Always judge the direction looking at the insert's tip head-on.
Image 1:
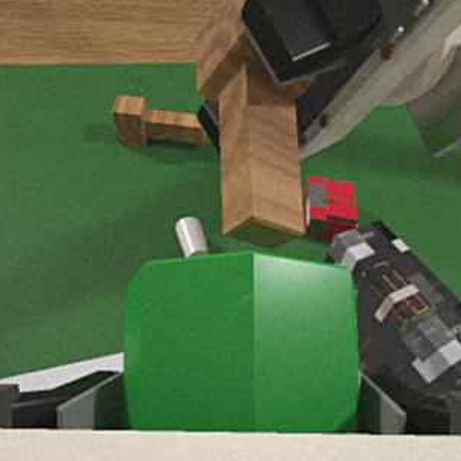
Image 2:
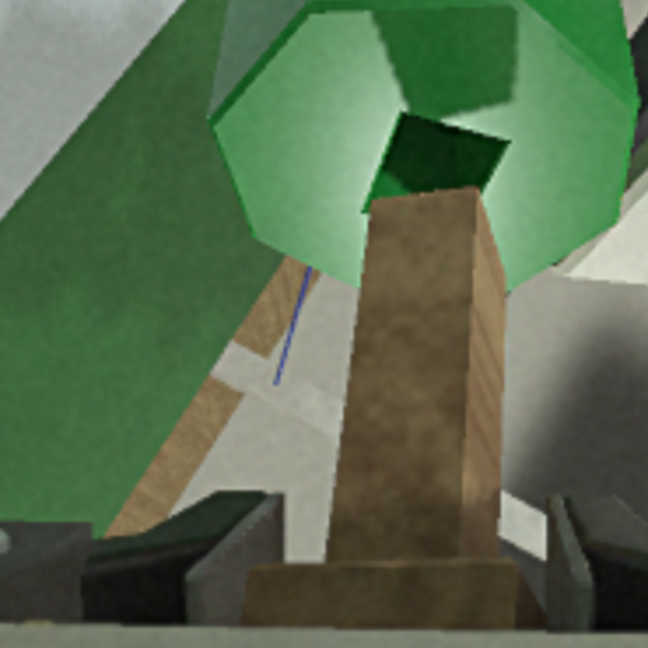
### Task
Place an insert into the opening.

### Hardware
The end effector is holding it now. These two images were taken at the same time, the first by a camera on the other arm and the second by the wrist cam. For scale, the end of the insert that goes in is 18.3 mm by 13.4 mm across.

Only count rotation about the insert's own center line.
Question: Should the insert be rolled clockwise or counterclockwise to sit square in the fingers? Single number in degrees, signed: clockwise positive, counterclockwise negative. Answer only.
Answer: -13
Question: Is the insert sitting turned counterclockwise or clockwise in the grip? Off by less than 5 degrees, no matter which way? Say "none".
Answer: clockwise
